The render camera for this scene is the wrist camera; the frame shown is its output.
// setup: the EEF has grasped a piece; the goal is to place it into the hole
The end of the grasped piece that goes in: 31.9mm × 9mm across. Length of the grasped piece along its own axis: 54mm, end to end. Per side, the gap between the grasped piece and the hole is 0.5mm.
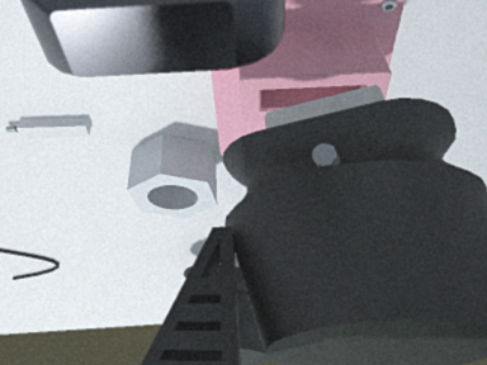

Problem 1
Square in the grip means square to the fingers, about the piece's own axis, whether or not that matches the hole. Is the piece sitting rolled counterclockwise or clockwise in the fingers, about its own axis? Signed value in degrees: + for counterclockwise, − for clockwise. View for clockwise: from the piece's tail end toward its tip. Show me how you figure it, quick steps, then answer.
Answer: Across its tip, its midline runs from (271, 120) to (379, 93)
Square in the fingers, that would run from (268, 110) to (379, 105)
So it's rolled about 20° counterclockwise
Answer: 20

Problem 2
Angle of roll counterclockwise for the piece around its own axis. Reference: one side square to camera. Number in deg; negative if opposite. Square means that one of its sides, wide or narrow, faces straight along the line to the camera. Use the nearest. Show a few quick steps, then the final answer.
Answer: Across its tip, its midline runs from (271, 120) to (379, 93)
Square to the camera, that would run from (269, 116) to (380, 98)
So it's rolled about 8° counterclockwise
Answer: 8

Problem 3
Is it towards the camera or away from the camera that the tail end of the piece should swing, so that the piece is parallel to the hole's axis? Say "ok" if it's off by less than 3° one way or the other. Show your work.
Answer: Tip at (323, 107)
50 mm back along its center line: (375, 322)
If it were straight, that would be at (375, 322)
The difference has a component of 0.0 px away from the camera
At about 1.61 px/mm, that's 0.0 / 1.61 = 0.0 mm
Its tail end leans asin(0.0 / 50) = 0° that way
Answer: ok

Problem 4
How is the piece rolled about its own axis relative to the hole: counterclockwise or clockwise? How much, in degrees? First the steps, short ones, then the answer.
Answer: Across its tip, its midline runs from (271, 120) to (379, 93)
Matched to the hole, that would run from (268, 110) to (379, 105)
So it's rolled about 20° counterclockwise
Answer: 20° counterclockwise

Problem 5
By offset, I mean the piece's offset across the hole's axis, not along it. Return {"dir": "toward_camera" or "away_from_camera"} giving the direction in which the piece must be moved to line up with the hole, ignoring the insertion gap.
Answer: {"dir": "away_from_camera"}

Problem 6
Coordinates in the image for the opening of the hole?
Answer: (312, 98)

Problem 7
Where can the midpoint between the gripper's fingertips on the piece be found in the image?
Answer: (352, 233)

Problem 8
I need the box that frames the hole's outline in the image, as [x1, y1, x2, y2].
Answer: [260, 86, 368, 110]

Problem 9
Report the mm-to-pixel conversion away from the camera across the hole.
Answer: 1.9

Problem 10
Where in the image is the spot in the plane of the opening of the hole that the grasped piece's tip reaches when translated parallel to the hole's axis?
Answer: (314, 69)

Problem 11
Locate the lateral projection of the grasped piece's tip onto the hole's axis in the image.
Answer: (321, 136)

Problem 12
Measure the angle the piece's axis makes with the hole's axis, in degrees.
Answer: 0
